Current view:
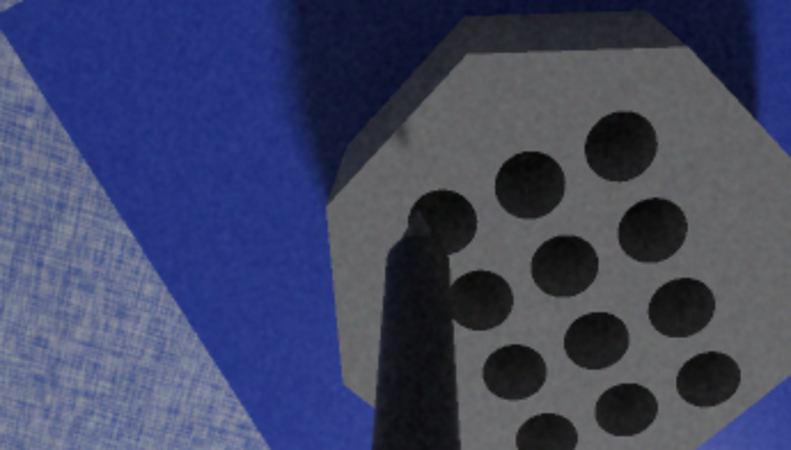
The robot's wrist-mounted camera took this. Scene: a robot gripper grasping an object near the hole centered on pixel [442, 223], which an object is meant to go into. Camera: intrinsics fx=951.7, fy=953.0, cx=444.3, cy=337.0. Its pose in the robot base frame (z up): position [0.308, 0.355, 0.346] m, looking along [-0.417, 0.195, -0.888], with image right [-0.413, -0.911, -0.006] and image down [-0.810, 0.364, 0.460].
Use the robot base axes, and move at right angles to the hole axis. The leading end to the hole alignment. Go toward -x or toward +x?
-x

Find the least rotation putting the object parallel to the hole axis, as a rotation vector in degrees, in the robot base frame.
[-1, 2, 0]

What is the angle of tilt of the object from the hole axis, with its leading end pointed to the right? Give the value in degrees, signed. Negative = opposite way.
-2

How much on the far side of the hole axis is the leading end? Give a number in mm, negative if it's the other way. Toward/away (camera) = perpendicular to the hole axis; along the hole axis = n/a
-6.4

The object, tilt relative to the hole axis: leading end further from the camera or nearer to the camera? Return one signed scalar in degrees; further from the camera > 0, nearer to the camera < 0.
-2
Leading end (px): (418, 214)
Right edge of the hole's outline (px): (477, 225)
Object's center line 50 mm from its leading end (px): (417, 307)
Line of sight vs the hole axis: 21 degrees
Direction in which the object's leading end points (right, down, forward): [-0.02, -0.49, 0.87]
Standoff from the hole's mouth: 11.7 mm
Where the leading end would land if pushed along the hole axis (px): (419, 198)
